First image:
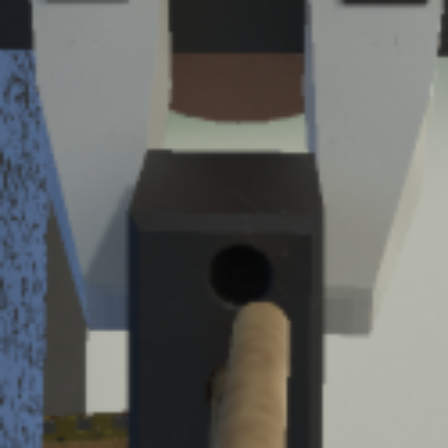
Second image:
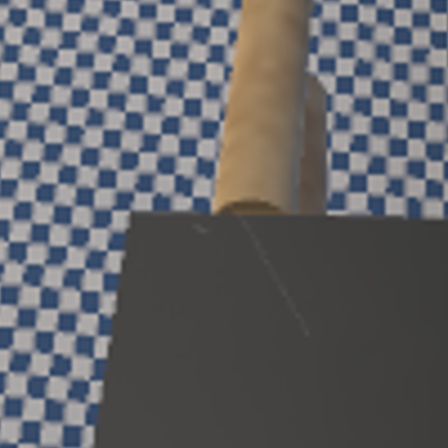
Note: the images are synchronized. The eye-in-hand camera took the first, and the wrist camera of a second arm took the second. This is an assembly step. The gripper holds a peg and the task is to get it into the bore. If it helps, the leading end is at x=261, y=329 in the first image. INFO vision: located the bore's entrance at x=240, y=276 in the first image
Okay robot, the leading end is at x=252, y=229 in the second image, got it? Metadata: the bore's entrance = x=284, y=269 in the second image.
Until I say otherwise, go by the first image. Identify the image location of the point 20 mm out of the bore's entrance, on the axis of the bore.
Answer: x=238, y=342

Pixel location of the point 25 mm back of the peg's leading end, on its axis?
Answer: x=252, y=421

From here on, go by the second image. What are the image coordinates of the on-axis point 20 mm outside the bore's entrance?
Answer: x=289, y=99

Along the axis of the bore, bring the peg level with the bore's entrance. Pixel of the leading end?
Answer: x=248, y=301

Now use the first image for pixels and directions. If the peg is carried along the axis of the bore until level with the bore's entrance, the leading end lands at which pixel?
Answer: x=261, y=304

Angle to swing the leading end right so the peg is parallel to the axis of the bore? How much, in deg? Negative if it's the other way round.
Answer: -3

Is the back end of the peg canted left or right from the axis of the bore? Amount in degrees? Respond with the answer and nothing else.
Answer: left, 3°

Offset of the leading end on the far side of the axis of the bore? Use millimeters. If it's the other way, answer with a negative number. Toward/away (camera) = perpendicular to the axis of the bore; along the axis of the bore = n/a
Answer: 3.9

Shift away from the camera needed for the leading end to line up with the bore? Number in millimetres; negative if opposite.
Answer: -3.9

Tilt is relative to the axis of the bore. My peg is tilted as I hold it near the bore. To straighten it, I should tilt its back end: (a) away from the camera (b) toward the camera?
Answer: a

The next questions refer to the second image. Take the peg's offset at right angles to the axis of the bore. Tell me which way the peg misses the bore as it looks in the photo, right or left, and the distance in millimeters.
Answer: Left, 2.9 millimeters

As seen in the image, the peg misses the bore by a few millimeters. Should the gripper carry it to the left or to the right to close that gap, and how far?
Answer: To the right, 2.9 mm
